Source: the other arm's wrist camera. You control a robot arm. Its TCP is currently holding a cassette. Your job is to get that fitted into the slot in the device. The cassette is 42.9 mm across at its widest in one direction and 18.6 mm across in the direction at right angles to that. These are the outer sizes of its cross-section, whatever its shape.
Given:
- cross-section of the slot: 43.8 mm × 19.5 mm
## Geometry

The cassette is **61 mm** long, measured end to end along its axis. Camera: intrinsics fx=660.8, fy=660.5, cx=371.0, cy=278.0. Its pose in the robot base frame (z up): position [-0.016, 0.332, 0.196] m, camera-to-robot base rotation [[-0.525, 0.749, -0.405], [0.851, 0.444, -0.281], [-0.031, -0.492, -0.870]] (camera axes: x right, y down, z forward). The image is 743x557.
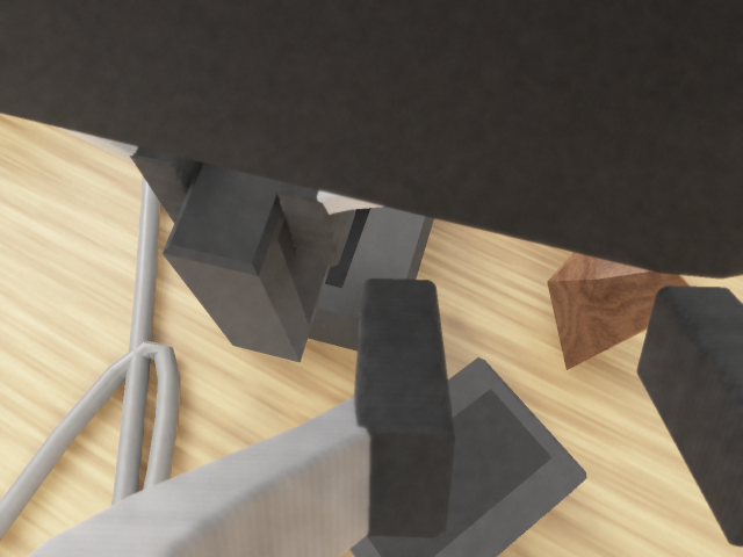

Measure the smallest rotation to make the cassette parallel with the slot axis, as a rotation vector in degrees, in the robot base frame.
[4, -6, 0]
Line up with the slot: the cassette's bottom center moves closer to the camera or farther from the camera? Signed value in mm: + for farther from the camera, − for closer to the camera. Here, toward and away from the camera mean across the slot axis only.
26.4
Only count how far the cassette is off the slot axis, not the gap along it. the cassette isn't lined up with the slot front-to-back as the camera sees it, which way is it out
forward, toward the camera
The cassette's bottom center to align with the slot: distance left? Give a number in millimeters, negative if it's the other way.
-15.5
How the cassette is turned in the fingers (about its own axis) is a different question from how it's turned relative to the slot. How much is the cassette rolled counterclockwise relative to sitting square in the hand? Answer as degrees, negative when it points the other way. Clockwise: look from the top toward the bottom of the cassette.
1
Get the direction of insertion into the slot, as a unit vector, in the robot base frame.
[0.00, 0.00, -1.00]
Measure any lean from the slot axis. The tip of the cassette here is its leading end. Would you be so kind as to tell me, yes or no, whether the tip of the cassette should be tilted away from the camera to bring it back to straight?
No
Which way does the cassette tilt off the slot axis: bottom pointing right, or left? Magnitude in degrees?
right, 1 deg
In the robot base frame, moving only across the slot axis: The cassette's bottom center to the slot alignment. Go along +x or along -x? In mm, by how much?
-x, 29.8 mm
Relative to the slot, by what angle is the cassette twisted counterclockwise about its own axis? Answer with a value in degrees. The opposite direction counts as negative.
1
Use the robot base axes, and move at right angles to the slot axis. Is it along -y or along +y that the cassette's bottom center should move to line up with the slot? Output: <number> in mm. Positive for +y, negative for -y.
-7.0
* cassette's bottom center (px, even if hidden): [291, 282]
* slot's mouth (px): [333, 221]
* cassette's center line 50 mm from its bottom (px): [257, 190]
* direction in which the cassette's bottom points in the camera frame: [0.03, 0.38, 0.92]
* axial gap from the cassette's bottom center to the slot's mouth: 13.4 mm
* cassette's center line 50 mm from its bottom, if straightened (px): [259, 166]
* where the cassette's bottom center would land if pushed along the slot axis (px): [297, 304]
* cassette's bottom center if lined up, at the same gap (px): [330, 196]
